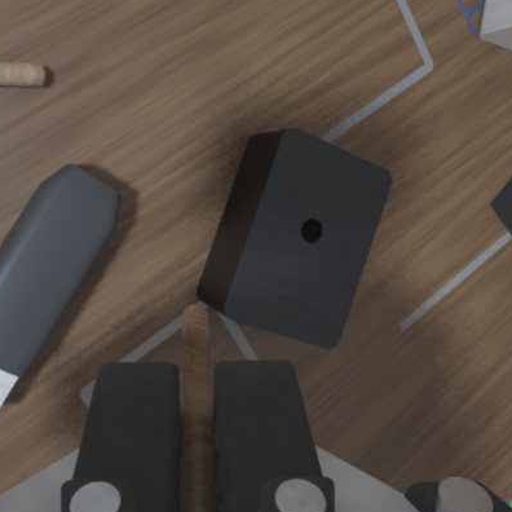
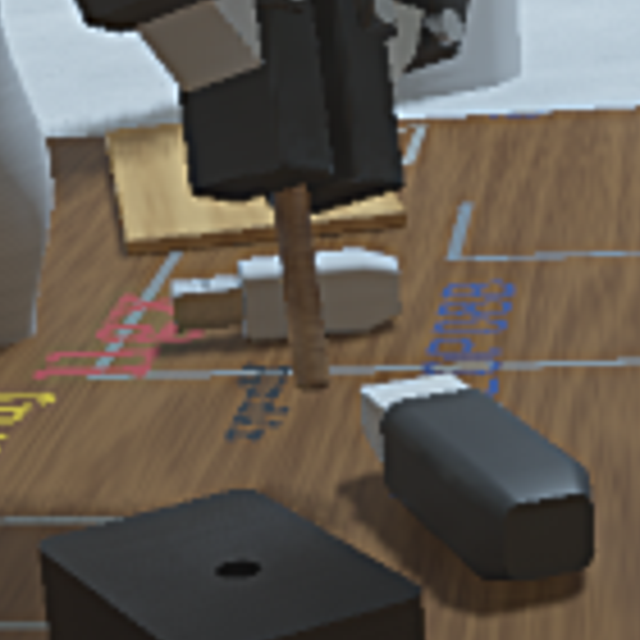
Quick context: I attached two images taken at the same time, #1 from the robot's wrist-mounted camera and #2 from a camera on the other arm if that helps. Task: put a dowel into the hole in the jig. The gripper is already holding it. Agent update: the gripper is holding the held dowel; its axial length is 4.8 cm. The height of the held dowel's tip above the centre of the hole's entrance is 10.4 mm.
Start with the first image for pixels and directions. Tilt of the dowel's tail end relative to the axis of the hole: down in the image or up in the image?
Down

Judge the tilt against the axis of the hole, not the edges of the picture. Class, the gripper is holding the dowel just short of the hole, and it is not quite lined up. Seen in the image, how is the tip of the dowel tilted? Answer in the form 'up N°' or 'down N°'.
up 25°
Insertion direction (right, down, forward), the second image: [0.10, 0.95, 0.28]
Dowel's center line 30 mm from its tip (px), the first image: (197, 444)

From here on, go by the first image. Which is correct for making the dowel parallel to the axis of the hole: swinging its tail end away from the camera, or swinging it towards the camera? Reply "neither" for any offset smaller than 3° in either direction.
Away

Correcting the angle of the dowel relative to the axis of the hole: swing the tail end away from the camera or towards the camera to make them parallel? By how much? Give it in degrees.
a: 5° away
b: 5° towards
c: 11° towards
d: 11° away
d
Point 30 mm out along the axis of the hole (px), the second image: (216, 315)
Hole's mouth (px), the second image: (238, 569)
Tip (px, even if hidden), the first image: (195, 313)
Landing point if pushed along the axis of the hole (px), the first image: (177, 301)
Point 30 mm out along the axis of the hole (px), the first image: (411, 248)

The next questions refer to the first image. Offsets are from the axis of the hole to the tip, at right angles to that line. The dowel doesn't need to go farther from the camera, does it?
Yes, it does.
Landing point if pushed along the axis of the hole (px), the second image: (319, 468)
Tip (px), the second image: (313, 389)
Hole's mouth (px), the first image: (311, 230)
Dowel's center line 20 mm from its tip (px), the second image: (294, 232)

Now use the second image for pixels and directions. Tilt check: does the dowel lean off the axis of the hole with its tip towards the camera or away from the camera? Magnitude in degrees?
Towards, 27°

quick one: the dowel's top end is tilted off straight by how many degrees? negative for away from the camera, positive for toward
-27°

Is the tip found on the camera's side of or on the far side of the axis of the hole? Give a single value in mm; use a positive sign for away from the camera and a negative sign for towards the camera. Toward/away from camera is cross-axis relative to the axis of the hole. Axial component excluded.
31.0

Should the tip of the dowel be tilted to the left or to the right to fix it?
The tip should be tilted to the left.

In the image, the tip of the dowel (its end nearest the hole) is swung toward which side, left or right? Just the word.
right
